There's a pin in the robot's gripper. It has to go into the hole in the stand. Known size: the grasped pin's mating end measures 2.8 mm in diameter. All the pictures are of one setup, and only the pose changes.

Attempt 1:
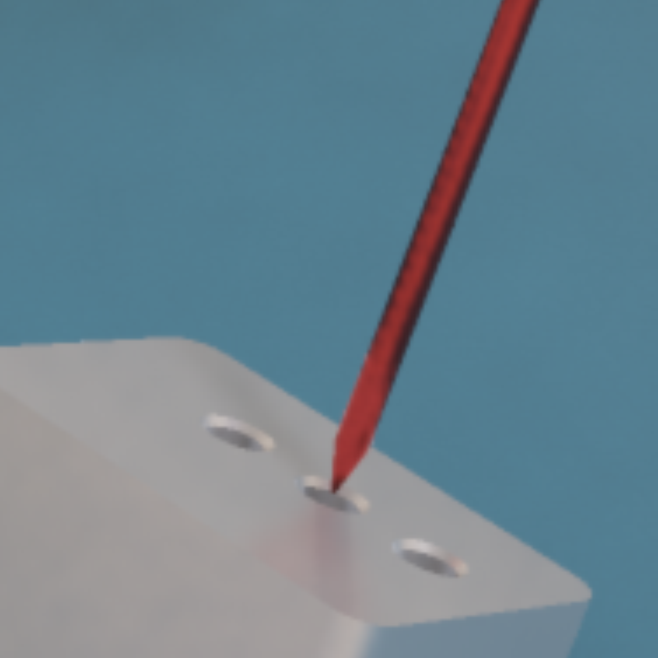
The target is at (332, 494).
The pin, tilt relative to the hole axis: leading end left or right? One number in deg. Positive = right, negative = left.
0

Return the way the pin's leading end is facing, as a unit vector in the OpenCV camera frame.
[-0.33, 0.91, 0.26]

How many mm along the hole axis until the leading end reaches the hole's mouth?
0.2 mm

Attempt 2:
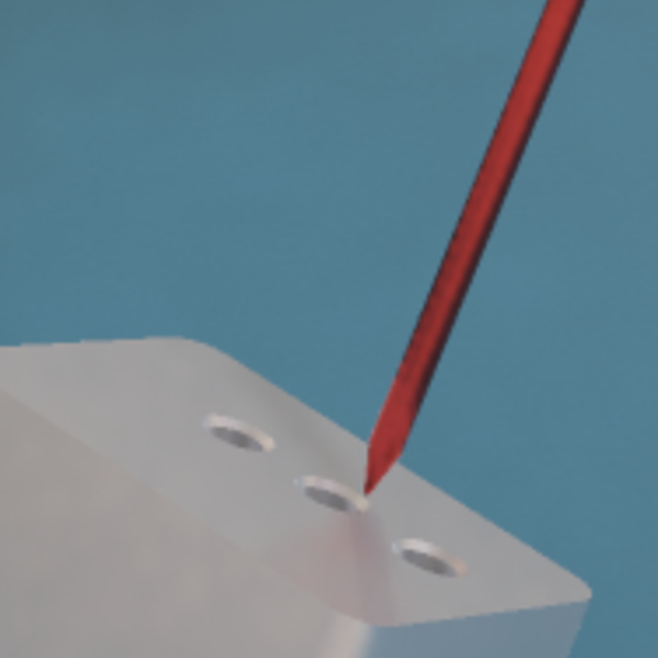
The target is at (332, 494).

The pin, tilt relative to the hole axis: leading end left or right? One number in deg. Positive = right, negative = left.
-1

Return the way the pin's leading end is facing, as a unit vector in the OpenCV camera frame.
[-0.35, 0.91, 0.22]

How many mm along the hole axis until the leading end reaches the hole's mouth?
0.5 mm

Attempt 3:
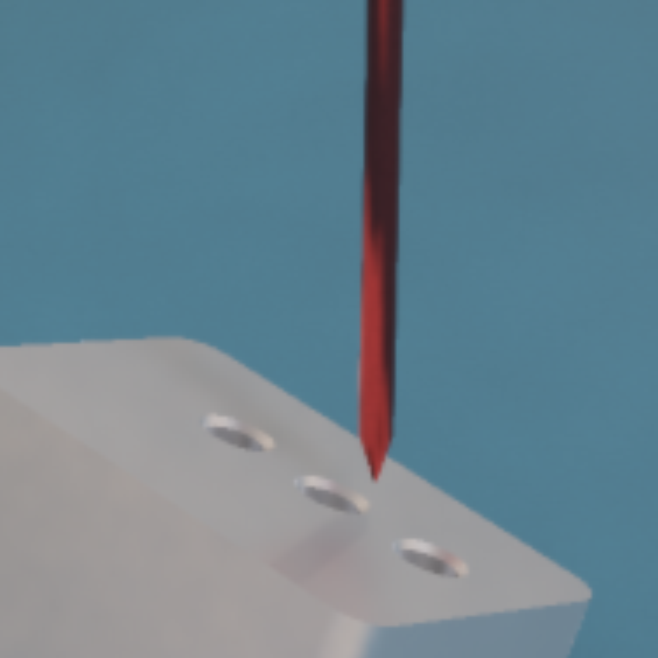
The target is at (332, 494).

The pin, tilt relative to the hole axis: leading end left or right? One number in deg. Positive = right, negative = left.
17

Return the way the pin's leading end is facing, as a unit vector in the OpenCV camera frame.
[0.00, 0.90, 0.43]

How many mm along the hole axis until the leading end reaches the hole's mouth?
2.2 mm

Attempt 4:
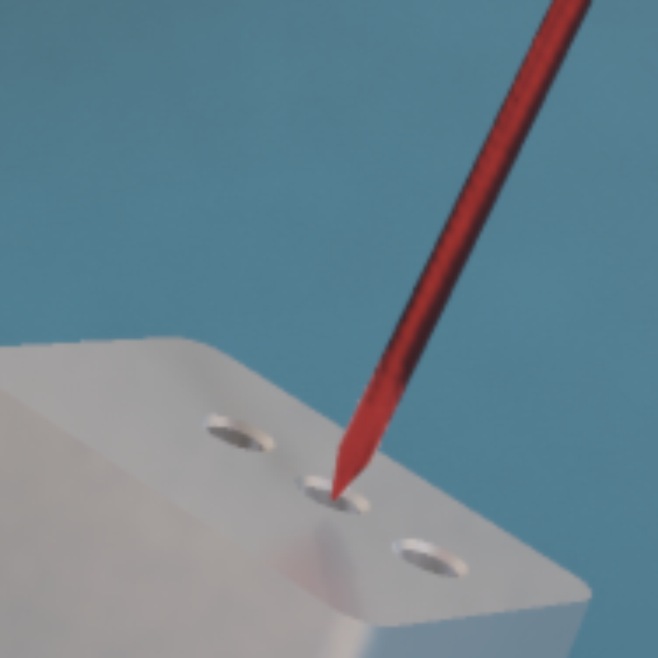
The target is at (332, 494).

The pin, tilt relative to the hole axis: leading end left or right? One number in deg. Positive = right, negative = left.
-4

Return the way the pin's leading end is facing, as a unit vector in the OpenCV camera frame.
[-0.39, 0.86, 0.33]

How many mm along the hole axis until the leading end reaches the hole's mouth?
1.4 mm

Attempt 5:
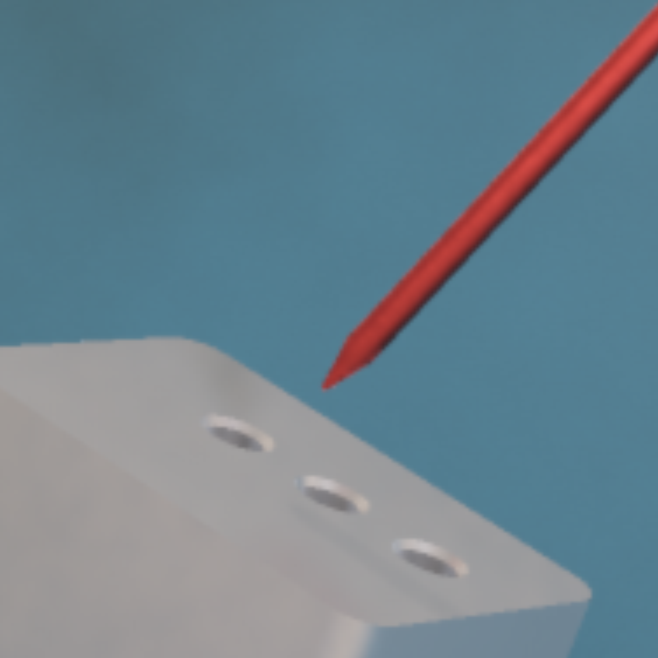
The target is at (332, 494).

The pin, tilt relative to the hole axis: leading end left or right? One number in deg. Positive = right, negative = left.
-22

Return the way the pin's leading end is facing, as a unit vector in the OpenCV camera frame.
[-0.68, 0.73, -0.09]

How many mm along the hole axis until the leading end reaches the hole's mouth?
7.7 mm

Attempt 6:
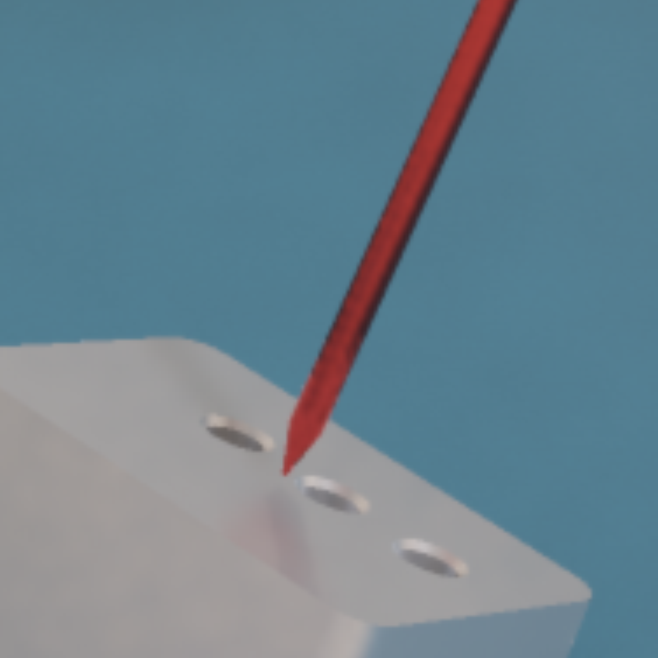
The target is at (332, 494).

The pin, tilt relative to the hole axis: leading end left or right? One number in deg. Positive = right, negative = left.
-3

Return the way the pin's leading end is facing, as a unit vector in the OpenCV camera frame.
[-0.39, 0.89, 0.23]

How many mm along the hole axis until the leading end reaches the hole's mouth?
0.9 mm

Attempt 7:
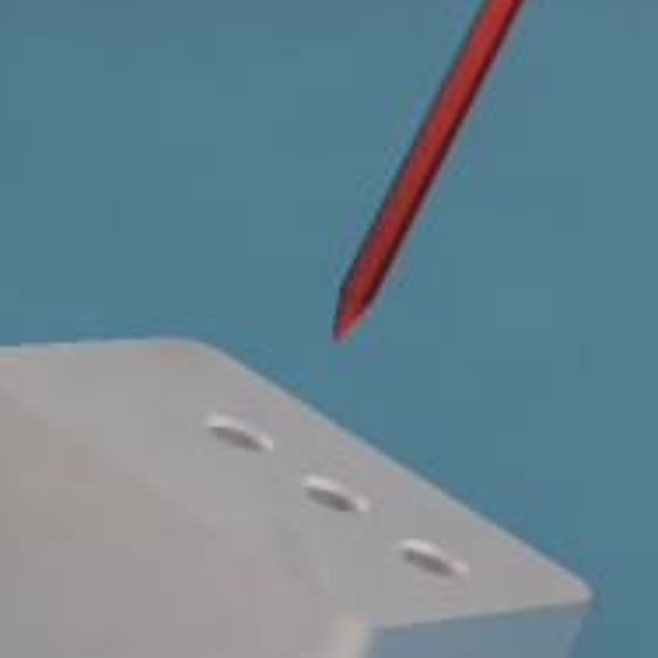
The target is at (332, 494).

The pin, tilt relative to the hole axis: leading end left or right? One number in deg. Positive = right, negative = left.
-6

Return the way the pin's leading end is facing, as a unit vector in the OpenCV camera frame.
[-0.43, 0.88, 0.21]

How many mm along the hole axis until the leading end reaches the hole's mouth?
12.0 mm

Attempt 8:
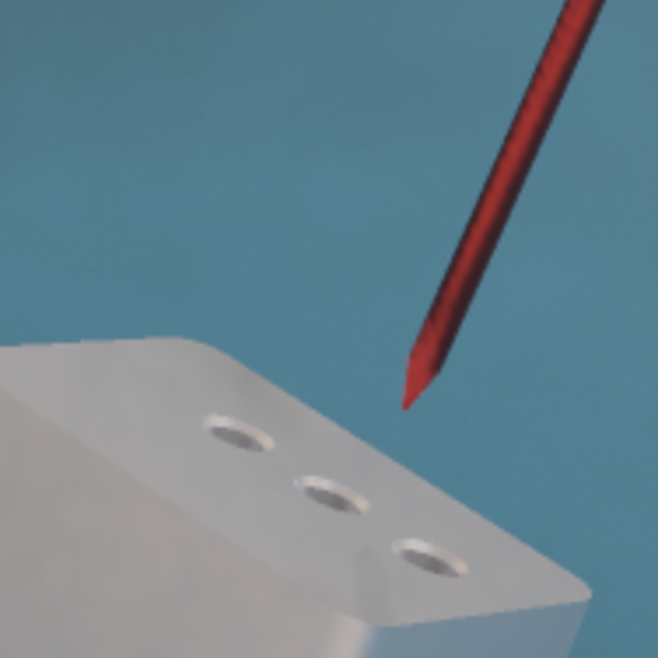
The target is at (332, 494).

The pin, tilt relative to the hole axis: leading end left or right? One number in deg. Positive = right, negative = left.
-3

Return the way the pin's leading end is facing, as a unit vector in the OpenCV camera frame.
[-0.36, 0.87, 0.34]

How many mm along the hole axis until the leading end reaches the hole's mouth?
9.1 mm
